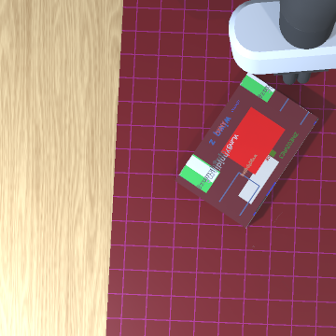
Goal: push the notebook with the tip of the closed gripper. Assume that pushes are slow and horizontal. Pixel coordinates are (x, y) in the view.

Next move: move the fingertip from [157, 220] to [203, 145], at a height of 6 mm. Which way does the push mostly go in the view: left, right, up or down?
up

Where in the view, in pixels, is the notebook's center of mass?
[247, 150]

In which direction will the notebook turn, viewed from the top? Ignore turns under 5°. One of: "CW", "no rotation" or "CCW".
CW
